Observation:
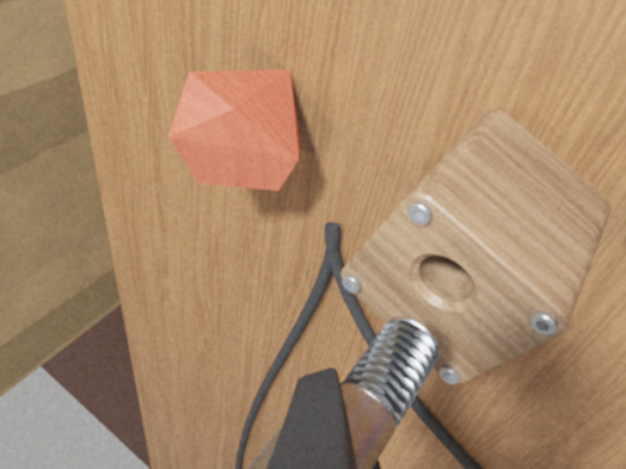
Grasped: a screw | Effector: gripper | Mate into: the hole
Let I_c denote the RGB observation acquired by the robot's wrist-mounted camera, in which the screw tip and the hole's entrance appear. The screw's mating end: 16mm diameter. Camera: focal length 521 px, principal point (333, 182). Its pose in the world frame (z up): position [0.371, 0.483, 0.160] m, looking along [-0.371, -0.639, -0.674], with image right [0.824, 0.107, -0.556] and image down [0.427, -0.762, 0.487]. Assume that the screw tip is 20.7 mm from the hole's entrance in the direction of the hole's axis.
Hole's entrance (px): (442, 283)
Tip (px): (412, 339)
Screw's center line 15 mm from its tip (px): (384, 381)
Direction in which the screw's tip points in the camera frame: [0.55, -0.45, 0.70]
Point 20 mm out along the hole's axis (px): (410, 331)
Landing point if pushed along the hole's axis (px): (445, 289)
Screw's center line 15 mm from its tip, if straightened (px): (384, 383)
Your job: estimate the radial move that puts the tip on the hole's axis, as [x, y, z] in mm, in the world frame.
[-1.5, 1.6, 0.0]
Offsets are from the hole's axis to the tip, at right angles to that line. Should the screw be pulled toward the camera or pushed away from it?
pulled
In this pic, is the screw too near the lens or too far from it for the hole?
Too far
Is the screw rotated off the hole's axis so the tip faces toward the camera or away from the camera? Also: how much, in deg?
Away, 3°
